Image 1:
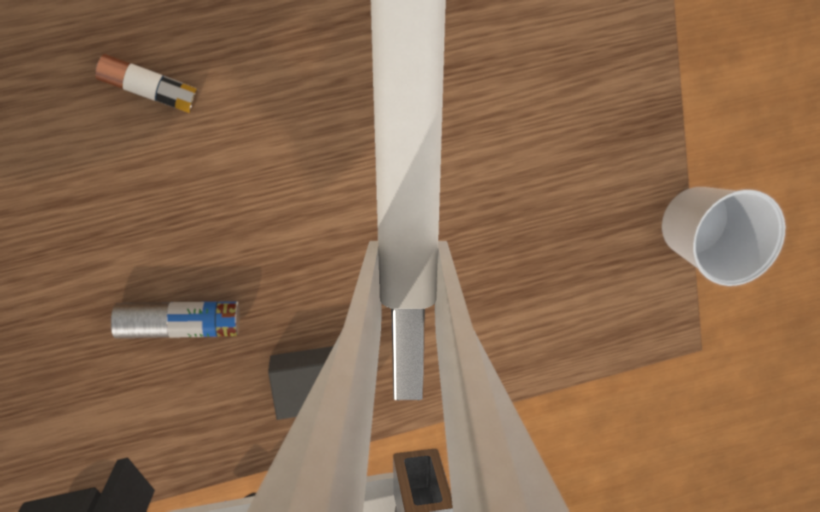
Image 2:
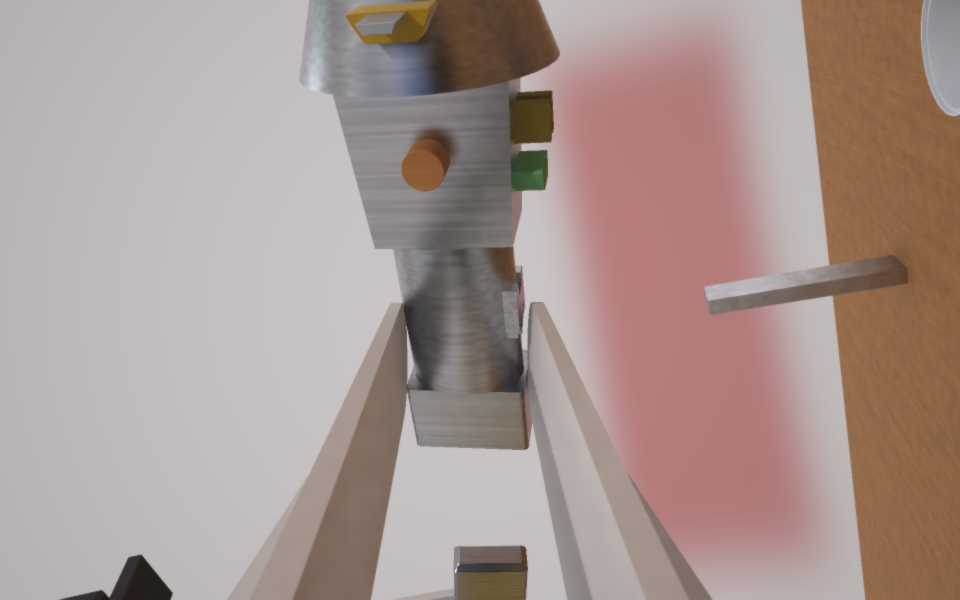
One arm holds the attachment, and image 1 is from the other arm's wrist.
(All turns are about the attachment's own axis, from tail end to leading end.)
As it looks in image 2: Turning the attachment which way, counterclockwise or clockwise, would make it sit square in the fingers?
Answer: counterclockwise

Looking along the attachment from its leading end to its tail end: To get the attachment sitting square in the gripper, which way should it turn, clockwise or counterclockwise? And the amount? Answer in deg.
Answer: 9.8° clockwise
